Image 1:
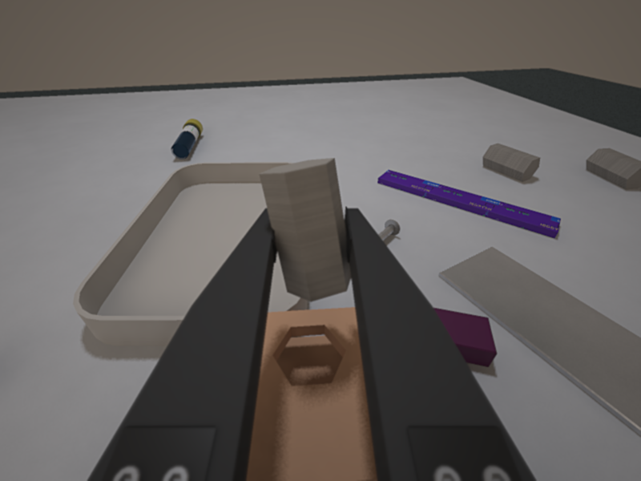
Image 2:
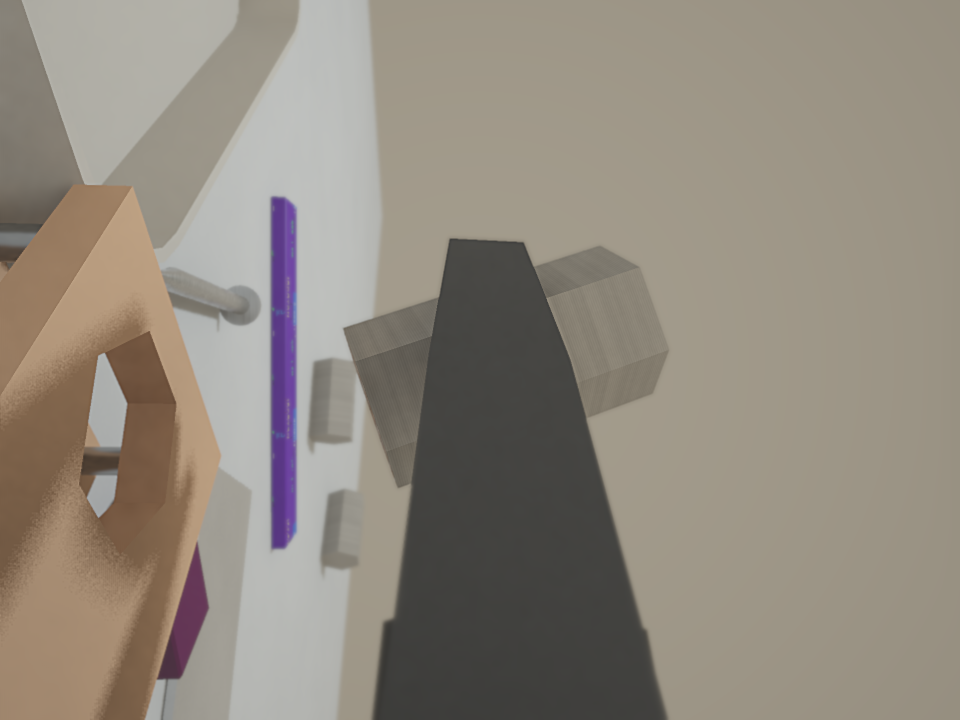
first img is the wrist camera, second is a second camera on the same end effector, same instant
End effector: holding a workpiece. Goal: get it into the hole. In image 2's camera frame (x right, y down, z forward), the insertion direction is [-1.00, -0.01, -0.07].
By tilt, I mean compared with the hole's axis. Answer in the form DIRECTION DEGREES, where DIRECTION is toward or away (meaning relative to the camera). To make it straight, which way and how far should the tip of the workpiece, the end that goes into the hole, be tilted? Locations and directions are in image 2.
away 5.8
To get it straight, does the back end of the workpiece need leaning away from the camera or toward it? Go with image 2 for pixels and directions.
Toward the camera
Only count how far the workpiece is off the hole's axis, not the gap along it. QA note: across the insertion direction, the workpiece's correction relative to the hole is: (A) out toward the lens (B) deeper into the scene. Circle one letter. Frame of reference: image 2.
A
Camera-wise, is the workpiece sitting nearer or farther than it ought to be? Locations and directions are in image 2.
farther
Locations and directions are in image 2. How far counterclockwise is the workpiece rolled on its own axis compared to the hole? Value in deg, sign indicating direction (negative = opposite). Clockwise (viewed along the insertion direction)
12.1
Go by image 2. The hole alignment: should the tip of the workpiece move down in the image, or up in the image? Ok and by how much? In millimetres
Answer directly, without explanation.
4 mm down
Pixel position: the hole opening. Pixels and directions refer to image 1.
[309, 352]
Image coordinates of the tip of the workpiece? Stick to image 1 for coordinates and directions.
[320, 282]
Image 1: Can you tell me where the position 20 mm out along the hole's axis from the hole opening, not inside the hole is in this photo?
[308, 322]
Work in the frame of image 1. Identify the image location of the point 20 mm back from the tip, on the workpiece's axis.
[310, 232]
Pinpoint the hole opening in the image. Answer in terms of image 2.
[135, 437]
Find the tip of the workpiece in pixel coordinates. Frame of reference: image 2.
[369, 408]
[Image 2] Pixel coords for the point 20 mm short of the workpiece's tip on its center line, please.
[492, 365]
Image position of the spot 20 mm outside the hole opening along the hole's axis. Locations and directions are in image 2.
[288, 438]
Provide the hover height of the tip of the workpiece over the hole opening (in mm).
30
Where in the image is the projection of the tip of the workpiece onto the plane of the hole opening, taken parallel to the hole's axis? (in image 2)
[167, 406]
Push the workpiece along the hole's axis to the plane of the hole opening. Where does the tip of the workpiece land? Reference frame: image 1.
[319, 330]
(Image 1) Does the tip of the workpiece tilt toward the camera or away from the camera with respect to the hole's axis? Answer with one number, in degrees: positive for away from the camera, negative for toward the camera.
-18.1
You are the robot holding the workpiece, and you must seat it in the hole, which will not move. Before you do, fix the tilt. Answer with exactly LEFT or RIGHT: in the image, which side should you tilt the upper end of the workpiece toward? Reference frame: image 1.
RIGHT
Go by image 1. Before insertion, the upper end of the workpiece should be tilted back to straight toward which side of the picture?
Right
